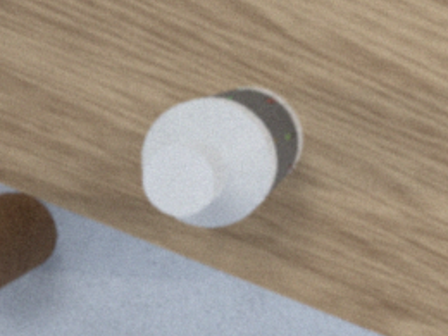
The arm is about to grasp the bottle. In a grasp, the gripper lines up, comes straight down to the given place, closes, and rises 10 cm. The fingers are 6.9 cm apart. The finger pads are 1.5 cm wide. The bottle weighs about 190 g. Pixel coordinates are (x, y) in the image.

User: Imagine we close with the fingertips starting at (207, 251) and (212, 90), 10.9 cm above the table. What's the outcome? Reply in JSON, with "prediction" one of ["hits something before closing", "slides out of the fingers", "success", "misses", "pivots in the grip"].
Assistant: {"prediction": "success"}
